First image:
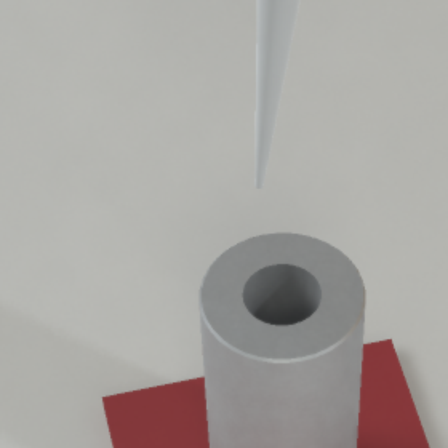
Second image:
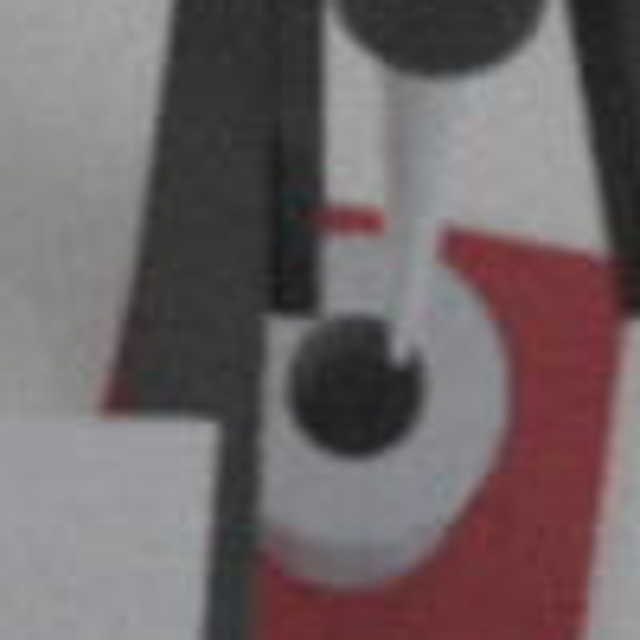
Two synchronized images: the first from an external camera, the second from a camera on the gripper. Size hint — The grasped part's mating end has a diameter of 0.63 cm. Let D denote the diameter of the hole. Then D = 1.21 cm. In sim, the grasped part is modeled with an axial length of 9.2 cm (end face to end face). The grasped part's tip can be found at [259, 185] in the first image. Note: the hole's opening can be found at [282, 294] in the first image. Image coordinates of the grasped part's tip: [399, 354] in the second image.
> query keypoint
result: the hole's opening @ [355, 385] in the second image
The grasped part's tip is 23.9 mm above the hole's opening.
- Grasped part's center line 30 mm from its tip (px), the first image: [273, 49]
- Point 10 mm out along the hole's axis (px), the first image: [281, 251]
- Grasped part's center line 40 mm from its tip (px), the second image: [426, 96]
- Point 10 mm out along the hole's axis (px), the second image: [357, 365]
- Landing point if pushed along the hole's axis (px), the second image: [388, 403]
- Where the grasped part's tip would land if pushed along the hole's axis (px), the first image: [261, 293]
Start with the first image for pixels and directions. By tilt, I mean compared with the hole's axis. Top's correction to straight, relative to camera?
10° away from the camera.
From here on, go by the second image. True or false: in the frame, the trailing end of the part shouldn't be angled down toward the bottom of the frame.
False
